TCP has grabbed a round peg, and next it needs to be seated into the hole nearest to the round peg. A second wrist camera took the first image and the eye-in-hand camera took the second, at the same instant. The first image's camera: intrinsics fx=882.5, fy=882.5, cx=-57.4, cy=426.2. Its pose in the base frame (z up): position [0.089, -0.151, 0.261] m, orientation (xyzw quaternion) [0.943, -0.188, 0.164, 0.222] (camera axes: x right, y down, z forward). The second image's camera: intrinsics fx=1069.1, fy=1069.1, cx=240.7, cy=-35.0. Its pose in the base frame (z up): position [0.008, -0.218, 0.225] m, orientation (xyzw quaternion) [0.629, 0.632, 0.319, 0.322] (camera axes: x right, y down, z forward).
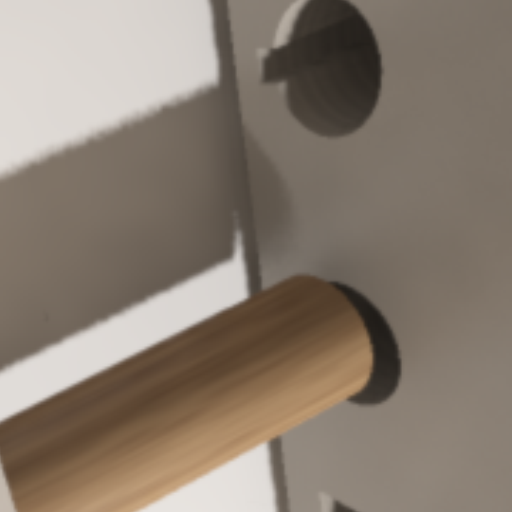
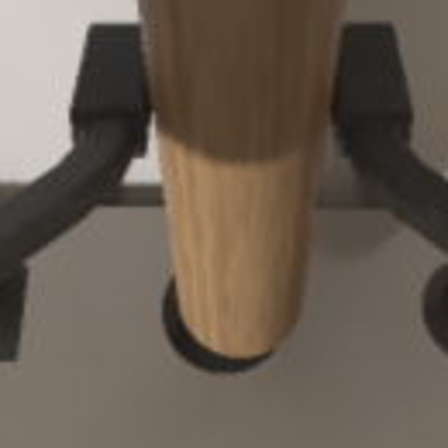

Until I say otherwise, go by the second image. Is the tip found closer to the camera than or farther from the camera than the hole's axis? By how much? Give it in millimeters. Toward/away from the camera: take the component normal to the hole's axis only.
1 mm farther
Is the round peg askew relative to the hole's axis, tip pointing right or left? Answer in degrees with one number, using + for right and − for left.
0
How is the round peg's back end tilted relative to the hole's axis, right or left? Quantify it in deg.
0 deg
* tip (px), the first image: (318, 336)
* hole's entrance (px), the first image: (344, 344)
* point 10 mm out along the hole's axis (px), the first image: (291, 372)
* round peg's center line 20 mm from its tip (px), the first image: (208, 393)
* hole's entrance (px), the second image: (225, 308)
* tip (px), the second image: (241, 293)
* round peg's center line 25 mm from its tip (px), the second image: (241, 230)
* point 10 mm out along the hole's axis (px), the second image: (224, 286)
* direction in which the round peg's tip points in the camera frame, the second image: [0.00, 0.59, 0.81]
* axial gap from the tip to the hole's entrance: 3 mm
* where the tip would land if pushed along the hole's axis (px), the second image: (241, 300)
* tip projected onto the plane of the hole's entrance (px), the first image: (336, 326)
